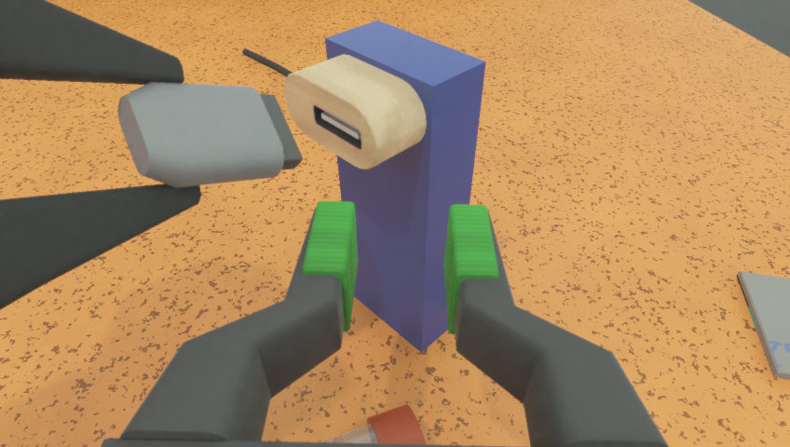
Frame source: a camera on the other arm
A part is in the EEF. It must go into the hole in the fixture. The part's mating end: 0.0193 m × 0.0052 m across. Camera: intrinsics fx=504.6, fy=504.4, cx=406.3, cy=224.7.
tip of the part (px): x=284, y=131
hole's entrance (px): x=336, y=126
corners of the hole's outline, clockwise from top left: x=312, y=104, x=360, y=131, x=362, y=150, x=315, y=123
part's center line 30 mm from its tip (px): x=161, y=134
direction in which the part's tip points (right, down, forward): [0.66, -0.16, 0.73]
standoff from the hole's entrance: 14.7 mm
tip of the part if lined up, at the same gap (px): x=291, y=148
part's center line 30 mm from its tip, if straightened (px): x=169, y=182
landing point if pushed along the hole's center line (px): x=330, y=111
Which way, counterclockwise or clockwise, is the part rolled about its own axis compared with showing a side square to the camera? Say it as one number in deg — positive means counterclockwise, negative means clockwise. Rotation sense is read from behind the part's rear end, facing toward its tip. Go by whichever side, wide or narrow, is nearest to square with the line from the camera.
33
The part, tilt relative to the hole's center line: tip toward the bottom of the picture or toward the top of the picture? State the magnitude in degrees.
down, 18°
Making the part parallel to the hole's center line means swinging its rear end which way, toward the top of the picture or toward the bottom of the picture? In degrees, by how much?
down, 18°
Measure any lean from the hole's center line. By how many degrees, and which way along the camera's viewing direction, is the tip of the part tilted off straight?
12° away from the camera
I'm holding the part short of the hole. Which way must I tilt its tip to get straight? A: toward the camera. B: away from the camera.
A
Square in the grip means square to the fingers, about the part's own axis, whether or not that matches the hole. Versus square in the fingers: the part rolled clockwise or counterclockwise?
counterclockwise
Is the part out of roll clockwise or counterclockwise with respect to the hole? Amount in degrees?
clockwise, 35°
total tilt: 21°
